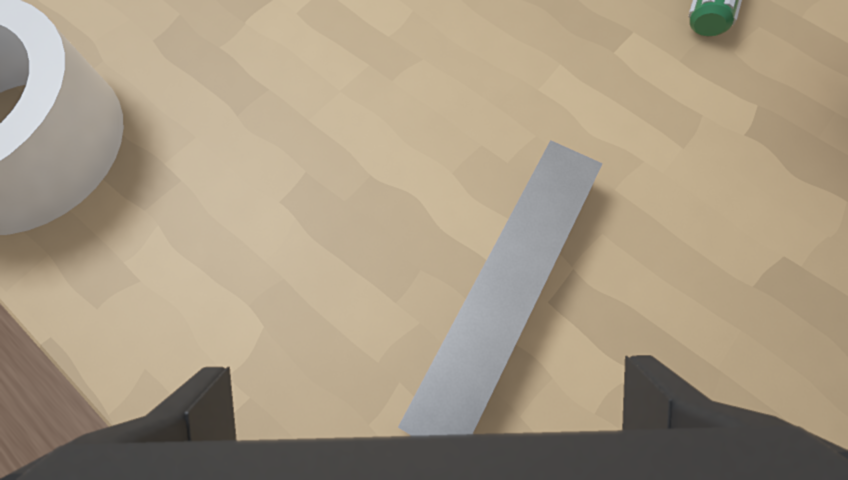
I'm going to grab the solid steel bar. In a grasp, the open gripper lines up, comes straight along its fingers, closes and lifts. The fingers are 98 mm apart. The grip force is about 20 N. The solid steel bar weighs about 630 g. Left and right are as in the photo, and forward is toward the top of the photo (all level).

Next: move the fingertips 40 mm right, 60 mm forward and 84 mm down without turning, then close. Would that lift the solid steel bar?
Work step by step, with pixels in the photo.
Open fingertips: (407, 273) and (629, 267)
Their height above the table: 18 mm
Way in: clear.
The fingers overlap it by 8 mm from their tips.
They meet a corner or a slope.
That's too steep for friction to hold.
Answer: No.

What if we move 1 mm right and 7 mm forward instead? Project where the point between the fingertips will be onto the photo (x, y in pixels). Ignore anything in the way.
(432, 371)

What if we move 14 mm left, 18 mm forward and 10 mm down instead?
(377, 334)

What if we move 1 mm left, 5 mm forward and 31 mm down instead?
(424, 387)

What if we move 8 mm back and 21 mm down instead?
(428, 431)

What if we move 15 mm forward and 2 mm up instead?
(428, 338)

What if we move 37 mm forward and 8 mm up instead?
(427, 249)

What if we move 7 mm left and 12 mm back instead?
(398, 450)
